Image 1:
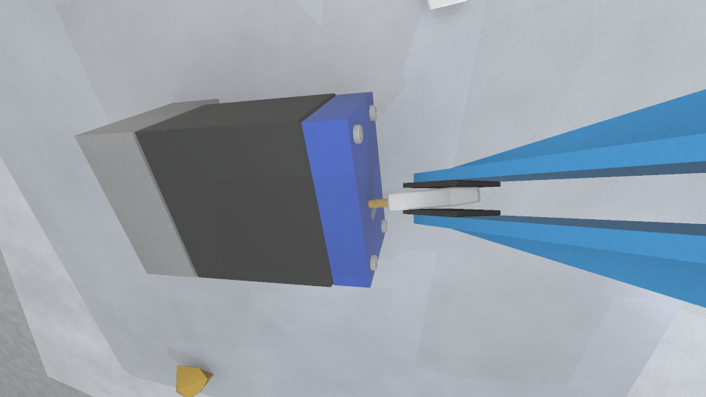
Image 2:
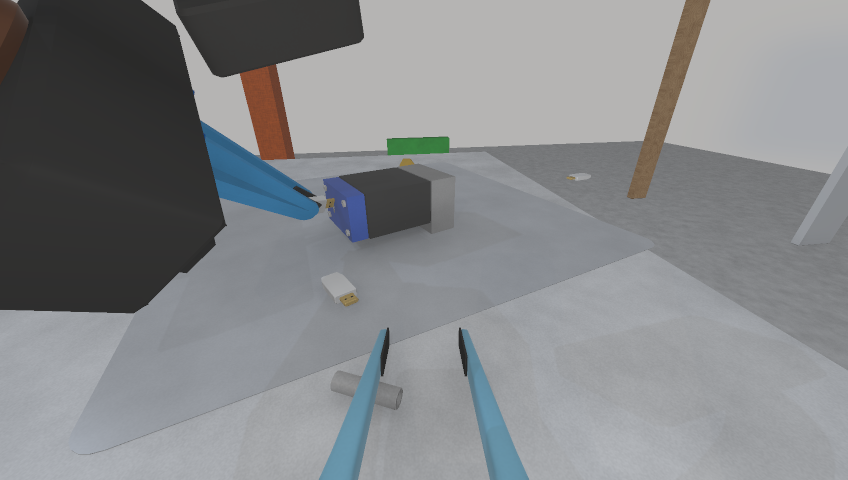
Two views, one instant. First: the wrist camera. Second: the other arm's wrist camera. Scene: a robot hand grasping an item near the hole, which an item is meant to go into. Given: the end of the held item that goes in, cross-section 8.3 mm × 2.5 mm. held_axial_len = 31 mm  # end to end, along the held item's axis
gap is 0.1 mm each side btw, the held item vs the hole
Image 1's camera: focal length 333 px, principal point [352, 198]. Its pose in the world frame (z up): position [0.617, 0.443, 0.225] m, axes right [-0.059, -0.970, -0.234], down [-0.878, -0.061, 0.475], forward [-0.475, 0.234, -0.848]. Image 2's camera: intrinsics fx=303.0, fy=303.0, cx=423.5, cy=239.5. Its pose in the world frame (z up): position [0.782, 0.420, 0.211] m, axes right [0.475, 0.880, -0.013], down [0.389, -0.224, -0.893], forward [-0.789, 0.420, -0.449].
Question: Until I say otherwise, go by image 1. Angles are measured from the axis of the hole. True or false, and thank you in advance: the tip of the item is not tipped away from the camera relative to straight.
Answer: False
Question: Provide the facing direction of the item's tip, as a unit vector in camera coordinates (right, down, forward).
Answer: [-0.91, 0.09, 0.41]
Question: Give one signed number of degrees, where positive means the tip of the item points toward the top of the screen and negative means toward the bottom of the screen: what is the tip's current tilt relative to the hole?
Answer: -5
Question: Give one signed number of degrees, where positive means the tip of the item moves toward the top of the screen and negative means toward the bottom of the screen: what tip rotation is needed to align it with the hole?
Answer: 5
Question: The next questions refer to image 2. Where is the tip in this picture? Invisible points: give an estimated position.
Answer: [333, 202]
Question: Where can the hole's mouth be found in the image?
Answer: [333, 206]
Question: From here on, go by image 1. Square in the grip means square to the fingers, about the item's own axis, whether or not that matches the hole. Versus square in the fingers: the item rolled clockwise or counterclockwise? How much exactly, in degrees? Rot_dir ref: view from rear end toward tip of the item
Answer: 0 deg
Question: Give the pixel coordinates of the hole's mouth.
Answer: [374, 208]
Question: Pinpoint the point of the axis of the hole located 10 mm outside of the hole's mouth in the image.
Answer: [404, 209]
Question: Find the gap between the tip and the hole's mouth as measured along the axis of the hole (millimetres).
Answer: 1 mm
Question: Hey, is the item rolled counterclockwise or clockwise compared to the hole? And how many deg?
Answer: Clockwise, 28 deg
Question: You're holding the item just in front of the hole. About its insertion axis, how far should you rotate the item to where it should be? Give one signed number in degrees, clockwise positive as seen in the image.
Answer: -28°
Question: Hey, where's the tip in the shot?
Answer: [372, 204]
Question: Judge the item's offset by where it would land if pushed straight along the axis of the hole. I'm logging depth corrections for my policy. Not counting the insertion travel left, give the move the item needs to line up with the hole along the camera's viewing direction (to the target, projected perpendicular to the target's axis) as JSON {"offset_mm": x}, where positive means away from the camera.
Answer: {"offset_mm": 7}
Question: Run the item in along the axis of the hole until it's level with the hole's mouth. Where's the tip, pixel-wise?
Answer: [370, 204]
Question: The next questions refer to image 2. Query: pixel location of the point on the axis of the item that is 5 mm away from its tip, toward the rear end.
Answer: [327, 203]
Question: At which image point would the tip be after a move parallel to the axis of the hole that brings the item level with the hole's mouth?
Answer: [334, 202]
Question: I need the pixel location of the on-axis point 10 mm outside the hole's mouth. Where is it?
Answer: [320, 209]
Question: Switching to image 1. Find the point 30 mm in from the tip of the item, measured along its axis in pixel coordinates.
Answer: [474, 194]
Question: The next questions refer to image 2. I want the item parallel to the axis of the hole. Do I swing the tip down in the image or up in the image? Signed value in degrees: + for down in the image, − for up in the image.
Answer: -2
